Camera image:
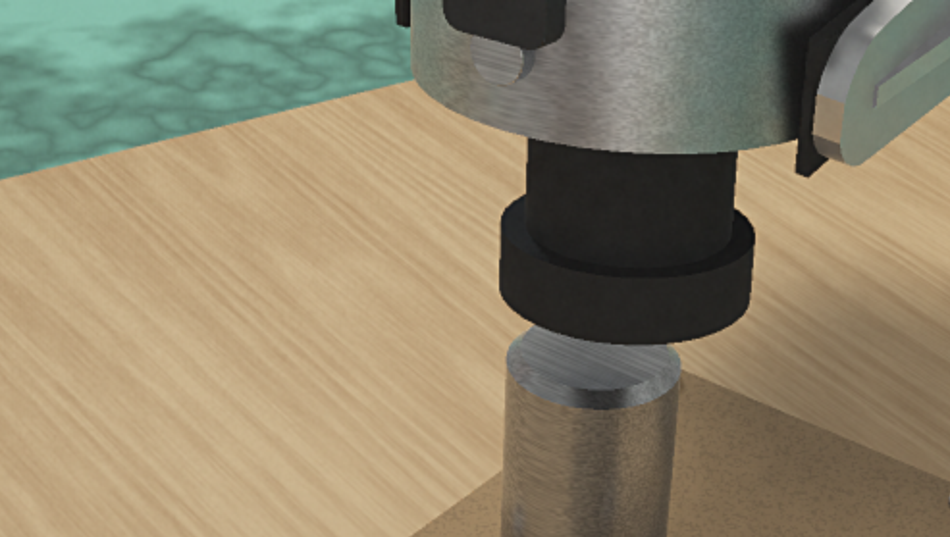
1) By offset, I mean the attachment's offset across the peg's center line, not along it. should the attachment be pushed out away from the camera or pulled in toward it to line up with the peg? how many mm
pushed out away from the camera, 13 mm
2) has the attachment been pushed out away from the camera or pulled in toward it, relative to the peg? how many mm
pulled in toward the camera, 13 mm
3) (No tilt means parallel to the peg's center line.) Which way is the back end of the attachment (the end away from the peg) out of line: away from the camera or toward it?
Away from the camera
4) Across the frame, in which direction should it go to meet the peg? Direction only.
left
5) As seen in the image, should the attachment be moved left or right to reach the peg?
Left
